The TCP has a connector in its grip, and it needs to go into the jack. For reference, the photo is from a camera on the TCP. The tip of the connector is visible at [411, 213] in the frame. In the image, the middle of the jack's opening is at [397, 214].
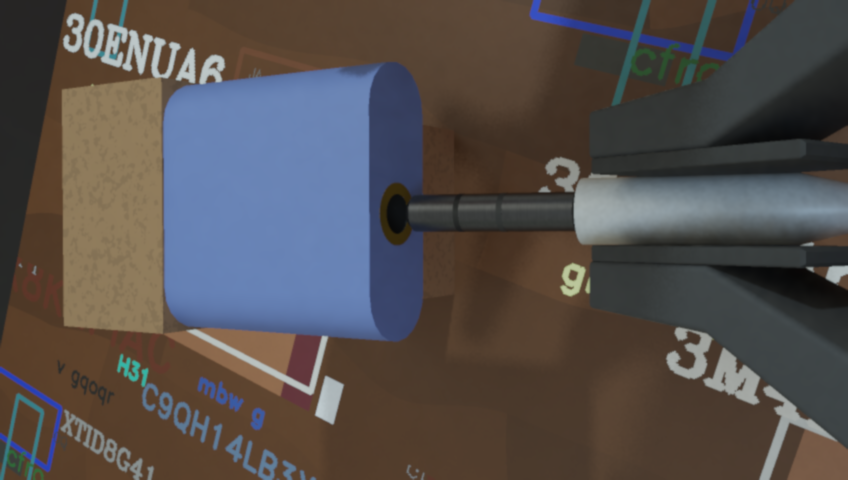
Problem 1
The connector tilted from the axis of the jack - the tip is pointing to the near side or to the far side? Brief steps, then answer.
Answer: Tip at [411, 213]
50 mm back along its center line: [715, 209]
If it were straight, that would be at [709, 209]
The difference has a component of 8.6 px to the far side
At about 1.69 px/mm, that's 8.6 / 1.69 = 5.1 mm
Its rear end leans asin(5.1 / 50) = 6° that way, so its tip points to the near side
So: Near side
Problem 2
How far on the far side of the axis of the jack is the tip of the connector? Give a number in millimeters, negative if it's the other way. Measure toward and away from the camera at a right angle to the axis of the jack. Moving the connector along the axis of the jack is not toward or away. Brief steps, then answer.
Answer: Tip at [411, 213], jack at [397, 214]
Gap along the axis ≈ 3.0 mm
Pushed straight in, it lands at [396, 213]
Its miss has a component of 0.5 px to the near side
Scale that way ≈ 3.16 px/mm
Offset = 0.5 / 3.16 = 0.2 mm
So: -0.2
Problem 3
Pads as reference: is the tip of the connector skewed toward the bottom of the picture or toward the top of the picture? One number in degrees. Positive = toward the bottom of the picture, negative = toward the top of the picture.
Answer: 0
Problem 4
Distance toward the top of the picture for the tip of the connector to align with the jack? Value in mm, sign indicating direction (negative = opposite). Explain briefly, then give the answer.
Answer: Tip at [411, 213], jack at [397, 214]
Gap along the axis ≈ 3.0 mm
Pushed straight in, it lands at [396, 213]
Its miss has a component of 0.4 px toward the top of the picture
Scale that way ≈ 5.79 px/mm
Offset = 0.4 / 5.79 = 0.1 mm
So: -0.1
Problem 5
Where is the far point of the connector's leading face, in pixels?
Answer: [417, 213]
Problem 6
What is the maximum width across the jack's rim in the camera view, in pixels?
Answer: 40 px
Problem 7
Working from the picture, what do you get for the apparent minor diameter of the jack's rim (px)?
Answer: 22 px
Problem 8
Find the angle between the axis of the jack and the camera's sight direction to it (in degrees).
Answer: 57°
